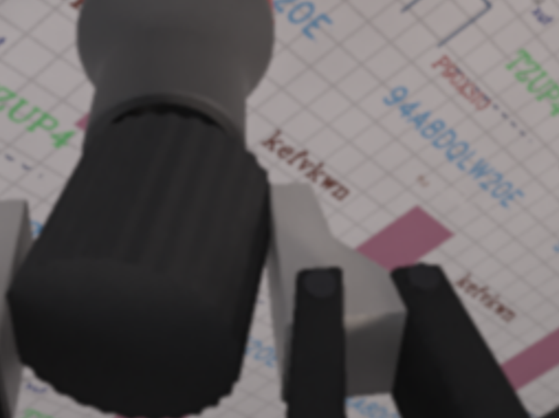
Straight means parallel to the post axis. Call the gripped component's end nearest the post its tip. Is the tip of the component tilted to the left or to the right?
The tip is tilted to the right.

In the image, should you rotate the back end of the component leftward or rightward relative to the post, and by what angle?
Rightward, 12°

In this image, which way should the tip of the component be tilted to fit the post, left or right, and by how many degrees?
Left, 12 degrees

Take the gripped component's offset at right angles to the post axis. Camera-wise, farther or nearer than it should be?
Nearer

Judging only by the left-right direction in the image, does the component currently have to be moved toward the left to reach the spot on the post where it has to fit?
Yes

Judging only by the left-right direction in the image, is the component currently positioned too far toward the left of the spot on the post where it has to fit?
No

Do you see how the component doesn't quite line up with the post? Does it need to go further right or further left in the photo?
It needs to go further left.
